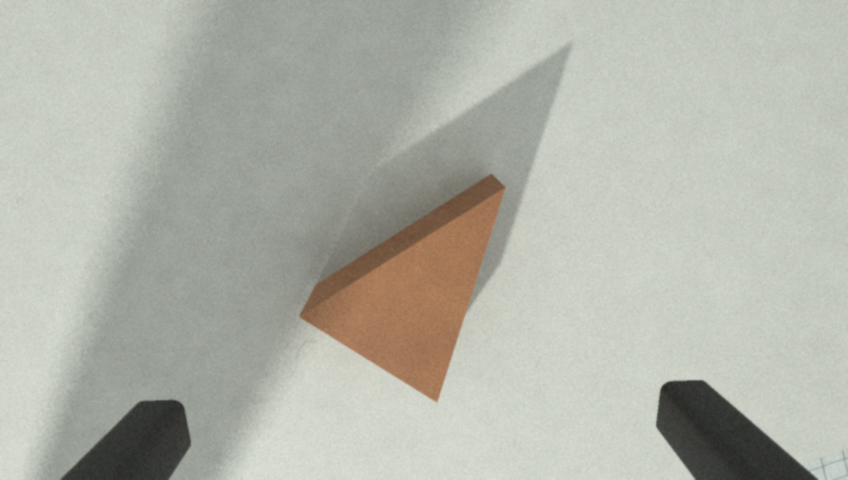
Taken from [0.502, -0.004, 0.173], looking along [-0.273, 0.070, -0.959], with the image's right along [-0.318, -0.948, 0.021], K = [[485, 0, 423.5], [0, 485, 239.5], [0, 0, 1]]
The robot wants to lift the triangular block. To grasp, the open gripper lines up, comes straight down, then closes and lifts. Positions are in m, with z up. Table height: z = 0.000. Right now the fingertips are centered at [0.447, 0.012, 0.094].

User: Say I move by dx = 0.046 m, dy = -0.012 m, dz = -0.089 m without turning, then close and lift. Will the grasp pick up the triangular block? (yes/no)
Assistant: no
